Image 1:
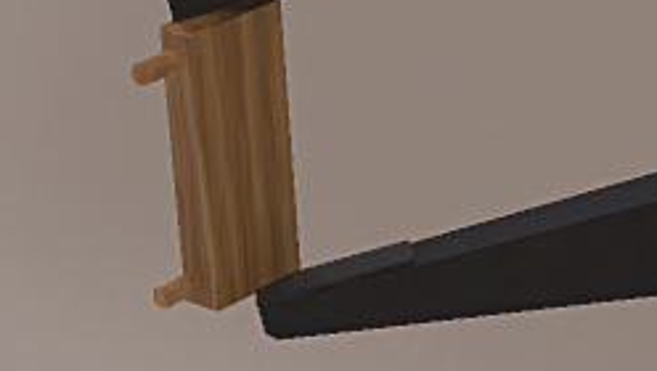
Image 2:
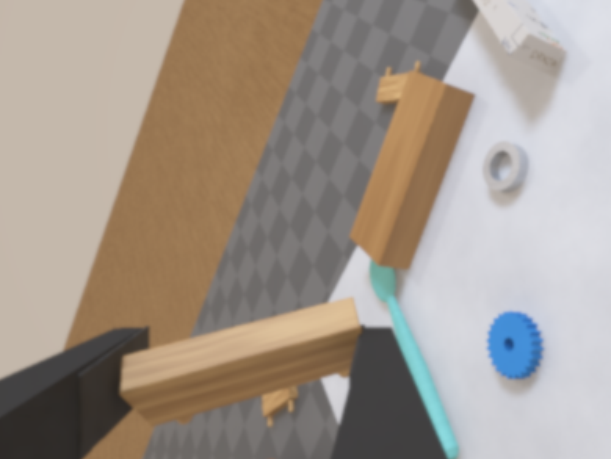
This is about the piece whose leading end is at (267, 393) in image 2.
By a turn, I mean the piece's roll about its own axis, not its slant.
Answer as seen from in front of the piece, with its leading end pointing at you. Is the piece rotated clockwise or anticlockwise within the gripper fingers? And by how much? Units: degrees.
clockwise, 15.9°
